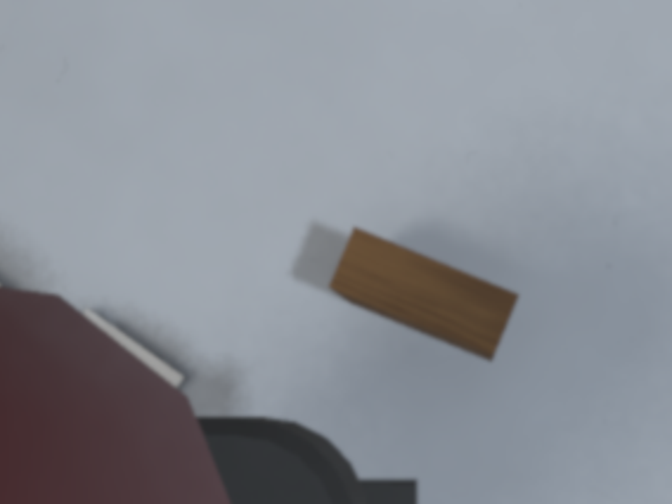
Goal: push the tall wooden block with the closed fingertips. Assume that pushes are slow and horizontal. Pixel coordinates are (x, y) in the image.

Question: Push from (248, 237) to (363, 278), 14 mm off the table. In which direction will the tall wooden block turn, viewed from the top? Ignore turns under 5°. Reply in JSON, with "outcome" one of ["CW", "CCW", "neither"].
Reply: {"outcome": "neither"}

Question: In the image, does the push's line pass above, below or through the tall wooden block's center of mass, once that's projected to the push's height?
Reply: Through it

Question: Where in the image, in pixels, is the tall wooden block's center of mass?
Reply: (427, 298)

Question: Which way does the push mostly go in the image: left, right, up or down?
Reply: right
